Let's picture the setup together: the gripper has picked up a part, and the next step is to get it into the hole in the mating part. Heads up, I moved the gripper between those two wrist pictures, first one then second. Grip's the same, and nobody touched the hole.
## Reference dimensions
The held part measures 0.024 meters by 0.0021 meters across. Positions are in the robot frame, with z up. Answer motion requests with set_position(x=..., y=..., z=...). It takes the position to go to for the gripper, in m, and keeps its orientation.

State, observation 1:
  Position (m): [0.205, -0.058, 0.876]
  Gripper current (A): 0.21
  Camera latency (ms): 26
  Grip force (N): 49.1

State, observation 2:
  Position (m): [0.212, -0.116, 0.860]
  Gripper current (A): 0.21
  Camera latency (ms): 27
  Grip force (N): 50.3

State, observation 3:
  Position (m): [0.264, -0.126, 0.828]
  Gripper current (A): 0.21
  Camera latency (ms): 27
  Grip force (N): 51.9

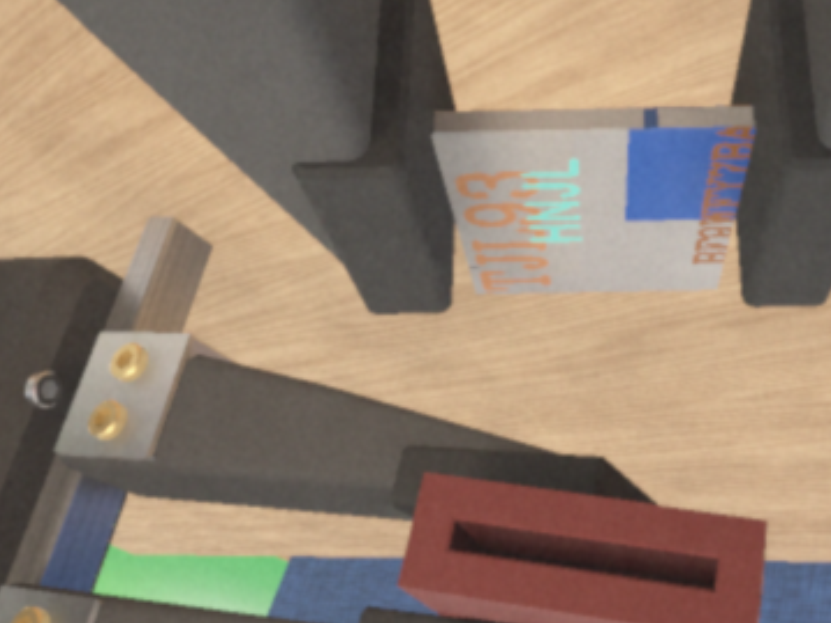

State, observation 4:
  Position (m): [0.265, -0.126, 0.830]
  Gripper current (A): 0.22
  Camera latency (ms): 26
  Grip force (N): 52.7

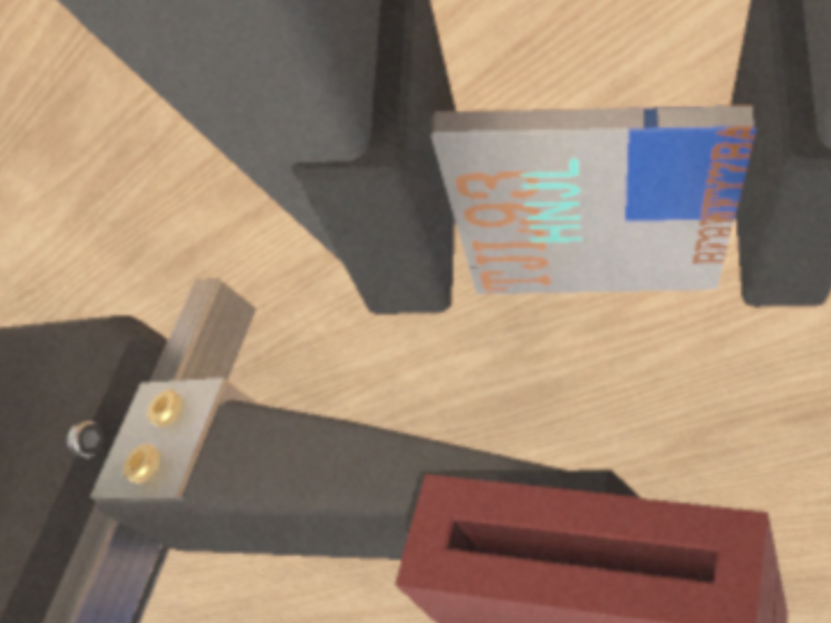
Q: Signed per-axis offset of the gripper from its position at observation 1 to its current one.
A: [0.060, -0.068, -0.046]
